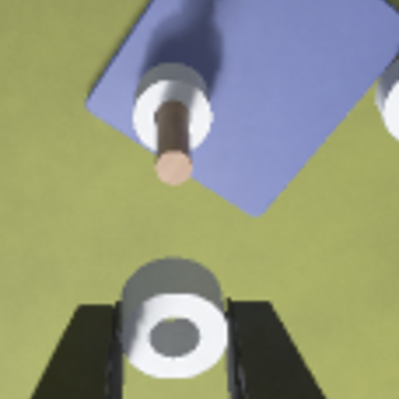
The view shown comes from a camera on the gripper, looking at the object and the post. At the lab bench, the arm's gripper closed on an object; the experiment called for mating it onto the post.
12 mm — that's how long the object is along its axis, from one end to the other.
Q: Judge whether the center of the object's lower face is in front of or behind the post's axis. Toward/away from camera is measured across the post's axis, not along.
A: behind

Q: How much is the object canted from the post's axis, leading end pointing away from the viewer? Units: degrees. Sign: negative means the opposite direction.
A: -1

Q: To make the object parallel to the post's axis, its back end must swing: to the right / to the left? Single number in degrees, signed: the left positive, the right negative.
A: 2
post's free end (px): (174, 168)
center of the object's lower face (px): (171, 299)
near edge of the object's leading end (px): (170, 256)
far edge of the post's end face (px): (174, 184)
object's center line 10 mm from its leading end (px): (174, 330)
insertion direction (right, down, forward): [-0.01, -0.64, 0.77]
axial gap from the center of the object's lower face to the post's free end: 51 mm
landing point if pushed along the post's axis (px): (168, 181)
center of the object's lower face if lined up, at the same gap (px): (178, 285)
